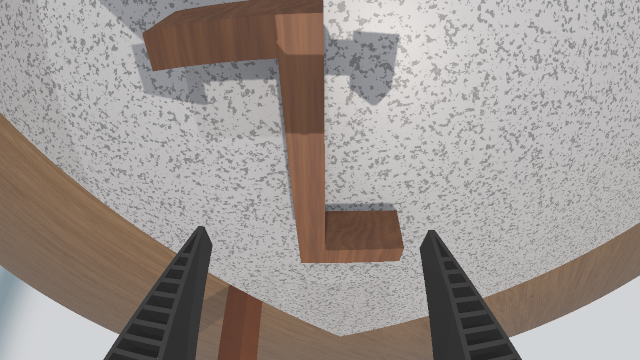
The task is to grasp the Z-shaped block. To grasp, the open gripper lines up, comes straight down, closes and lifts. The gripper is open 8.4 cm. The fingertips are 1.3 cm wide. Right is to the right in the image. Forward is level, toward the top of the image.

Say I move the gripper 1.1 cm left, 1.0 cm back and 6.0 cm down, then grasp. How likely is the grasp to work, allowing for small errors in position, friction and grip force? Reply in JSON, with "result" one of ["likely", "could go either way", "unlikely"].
{"result": "likely"}

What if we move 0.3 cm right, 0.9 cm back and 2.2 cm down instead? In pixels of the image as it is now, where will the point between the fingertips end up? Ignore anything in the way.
(324, 211)

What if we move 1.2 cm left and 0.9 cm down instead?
(286, 221)
